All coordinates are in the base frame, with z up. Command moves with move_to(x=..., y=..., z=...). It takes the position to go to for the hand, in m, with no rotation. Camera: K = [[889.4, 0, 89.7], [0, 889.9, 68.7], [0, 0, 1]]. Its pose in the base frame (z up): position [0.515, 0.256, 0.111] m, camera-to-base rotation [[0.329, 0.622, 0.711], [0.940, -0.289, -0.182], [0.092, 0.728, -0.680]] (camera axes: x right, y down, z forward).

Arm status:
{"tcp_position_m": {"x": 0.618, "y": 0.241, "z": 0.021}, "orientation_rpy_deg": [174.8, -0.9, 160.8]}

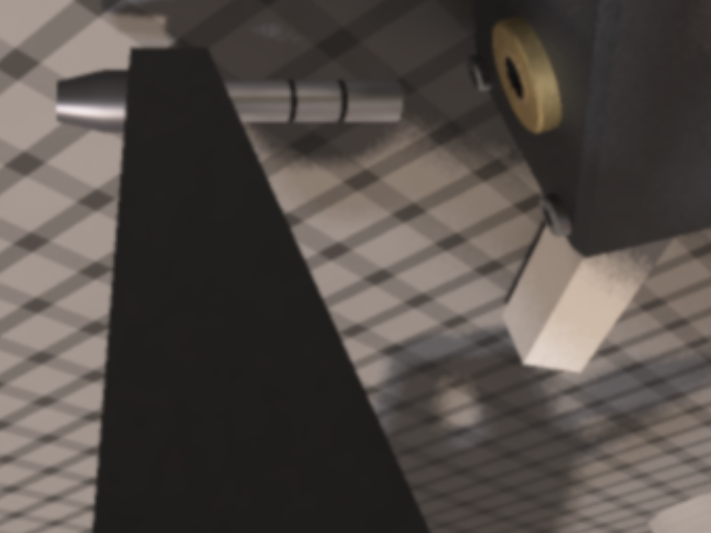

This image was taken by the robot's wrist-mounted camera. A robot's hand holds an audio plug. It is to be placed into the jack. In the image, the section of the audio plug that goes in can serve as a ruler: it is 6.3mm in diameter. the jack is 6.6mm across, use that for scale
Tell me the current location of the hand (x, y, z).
{"x": 0.618, "y": 0.241, "z": 0.021}
